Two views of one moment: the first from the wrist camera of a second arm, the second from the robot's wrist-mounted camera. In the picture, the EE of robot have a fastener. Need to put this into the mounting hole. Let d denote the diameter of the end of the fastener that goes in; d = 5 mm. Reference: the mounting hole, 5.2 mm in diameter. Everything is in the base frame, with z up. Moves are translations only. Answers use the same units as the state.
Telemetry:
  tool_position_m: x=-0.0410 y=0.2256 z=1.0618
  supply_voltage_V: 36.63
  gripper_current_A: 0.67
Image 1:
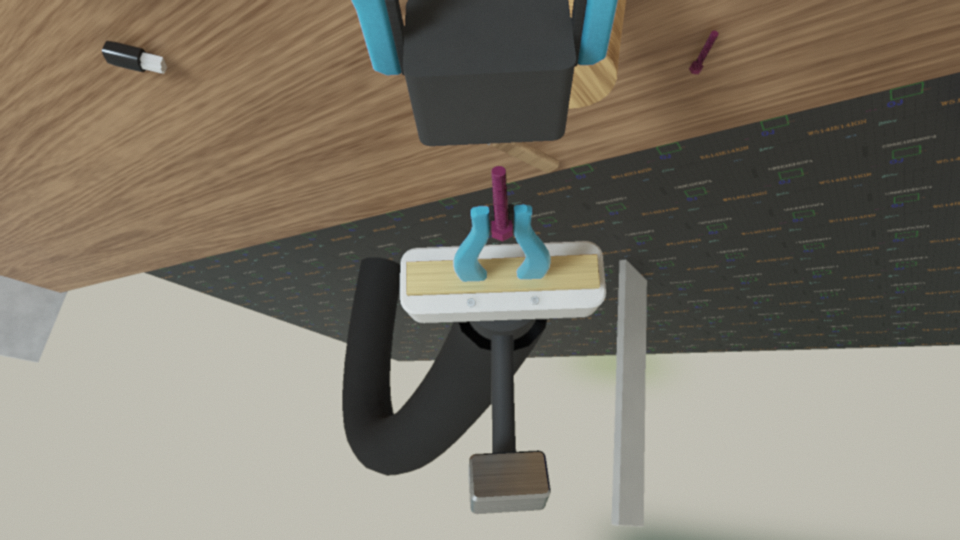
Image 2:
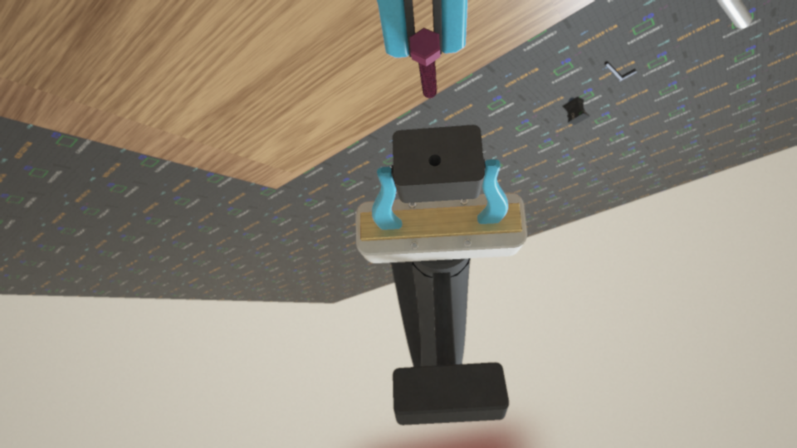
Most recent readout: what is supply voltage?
36.63 V
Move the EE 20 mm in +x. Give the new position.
x=-0.0210 y=0.2256 z=1.0618
